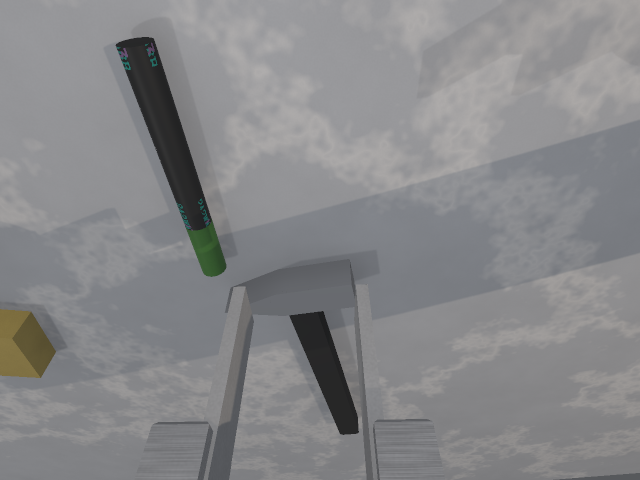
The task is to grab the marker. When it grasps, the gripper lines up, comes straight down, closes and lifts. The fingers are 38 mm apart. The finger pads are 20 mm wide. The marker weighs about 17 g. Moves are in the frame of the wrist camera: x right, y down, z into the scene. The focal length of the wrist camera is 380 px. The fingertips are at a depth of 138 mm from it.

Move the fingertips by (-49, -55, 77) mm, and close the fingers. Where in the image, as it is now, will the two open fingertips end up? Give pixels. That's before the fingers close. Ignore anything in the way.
(187, 183) and (254, 181)

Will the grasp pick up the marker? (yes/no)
no

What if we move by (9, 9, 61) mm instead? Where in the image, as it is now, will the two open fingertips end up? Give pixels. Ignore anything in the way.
(288, 302) and (360, 301)

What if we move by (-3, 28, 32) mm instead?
(255, 354) and (340, 353)

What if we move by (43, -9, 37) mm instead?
(359, 271) and (442, 269)

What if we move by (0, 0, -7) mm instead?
(246, 307) and (356, 305)

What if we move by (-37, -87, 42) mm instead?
(188, 105) and (267, 102)

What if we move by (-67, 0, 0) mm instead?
(65, 304) and (169, 302)

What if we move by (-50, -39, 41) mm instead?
(159, 207) and (239, 205)
